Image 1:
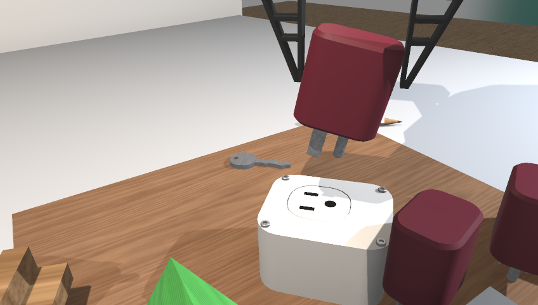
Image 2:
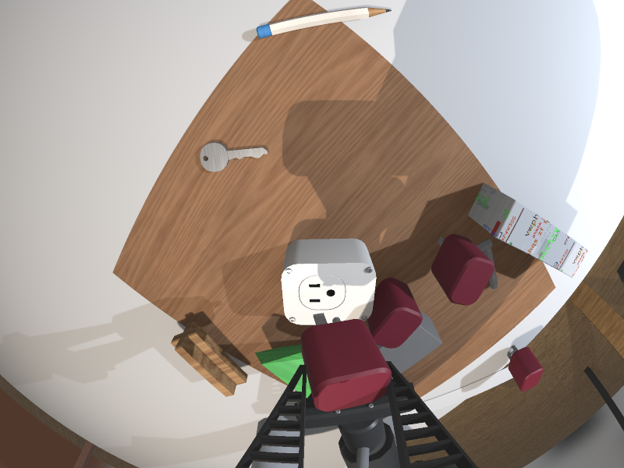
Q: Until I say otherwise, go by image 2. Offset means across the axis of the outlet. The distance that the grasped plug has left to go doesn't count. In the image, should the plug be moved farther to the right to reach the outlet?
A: No
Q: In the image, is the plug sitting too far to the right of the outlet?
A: Yes
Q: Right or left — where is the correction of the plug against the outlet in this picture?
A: Left
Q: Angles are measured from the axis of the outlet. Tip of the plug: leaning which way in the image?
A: Left
